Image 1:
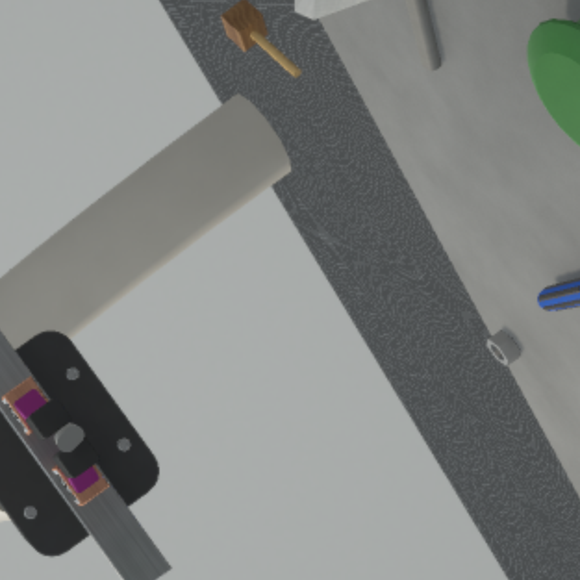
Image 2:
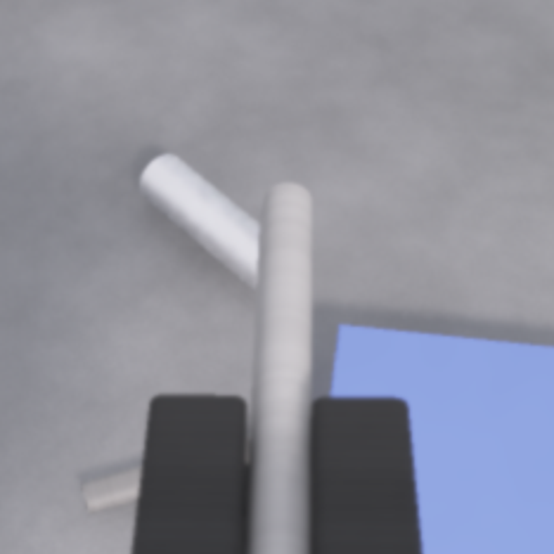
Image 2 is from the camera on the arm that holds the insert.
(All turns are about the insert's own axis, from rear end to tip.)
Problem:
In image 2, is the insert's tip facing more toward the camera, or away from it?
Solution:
Away
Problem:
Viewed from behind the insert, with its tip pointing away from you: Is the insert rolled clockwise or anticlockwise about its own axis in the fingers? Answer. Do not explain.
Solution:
Clockwise
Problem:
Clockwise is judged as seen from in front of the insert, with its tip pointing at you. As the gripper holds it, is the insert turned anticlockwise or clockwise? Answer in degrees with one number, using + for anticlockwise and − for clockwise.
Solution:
10
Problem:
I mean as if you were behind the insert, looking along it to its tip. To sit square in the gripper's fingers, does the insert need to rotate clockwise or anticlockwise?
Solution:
Anticlockwise
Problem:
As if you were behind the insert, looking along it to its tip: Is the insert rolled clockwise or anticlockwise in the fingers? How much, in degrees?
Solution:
Clockwise, 10°
